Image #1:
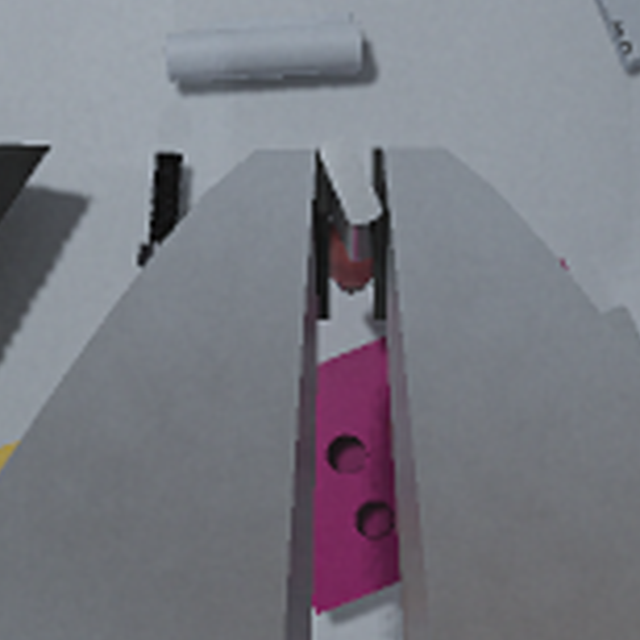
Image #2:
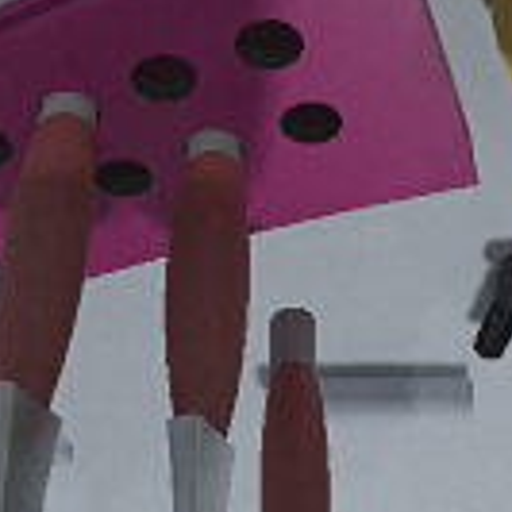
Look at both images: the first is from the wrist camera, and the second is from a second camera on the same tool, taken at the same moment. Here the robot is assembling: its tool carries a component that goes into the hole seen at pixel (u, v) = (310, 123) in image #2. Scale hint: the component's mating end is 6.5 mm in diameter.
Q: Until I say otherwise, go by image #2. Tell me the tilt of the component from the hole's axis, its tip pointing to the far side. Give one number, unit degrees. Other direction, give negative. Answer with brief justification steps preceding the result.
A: If it were straight, the component would be seen about 57° from end-on
It's seen about 57° from end-on
Its rear end leans 57 - 57 = 0°
So: 0
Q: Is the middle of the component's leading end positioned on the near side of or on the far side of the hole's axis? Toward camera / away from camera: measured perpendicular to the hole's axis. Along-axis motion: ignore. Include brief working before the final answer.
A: Tip at (292, 319), hole at (310, 123)
Gap along the axis ≈ 7.6 mm
Pushed straight in, it lands at (291, 277)
Its miss has a component of 152.1 px to the far side
Scale that way ≈ 4.74 px/mm
Offset = 152.1 / 4.74 = 32.1 mm
So: far side
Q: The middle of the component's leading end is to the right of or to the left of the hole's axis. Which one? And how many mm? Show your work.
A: Tip at (292, 319), hole at (310, 123)
Gap along the axis ≈ 7.6 mm
Pushed straight in, it lands at (291, 277)
Its miss has a component of 23.1 px left
Scale that way ≈ 7.55 px/mm
Offset = 23.1 / 7.55 = 3.1 mm
So: 3.1 mm left
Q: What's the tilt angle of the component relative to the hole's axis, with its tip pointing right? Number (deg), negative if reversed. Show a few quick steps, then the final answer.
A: Tip at (292, 319)
20 mm back along its center line: (294, 444)
If it were straight, that would be at (294, 444)
The difference has a component of 0.0 px left
At about 7.45 px/mm, that's 0.0 / 7.45 = 0.0 mm
Its rear end leans asin(0.0 / 20) = 0° that way
So: 0
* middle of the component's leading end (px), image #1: (351, 276)
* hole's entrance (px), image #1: (346, 454)
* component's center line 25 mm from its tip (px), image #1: (351, 252)
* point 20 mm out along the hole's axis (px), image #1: (345, 459)
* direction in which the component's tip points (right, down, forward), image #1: [-0.01, 0.29, 0.96]
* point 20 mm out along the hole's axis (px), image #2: (316, 253)
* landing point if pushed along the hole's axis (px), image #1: (351, 282)
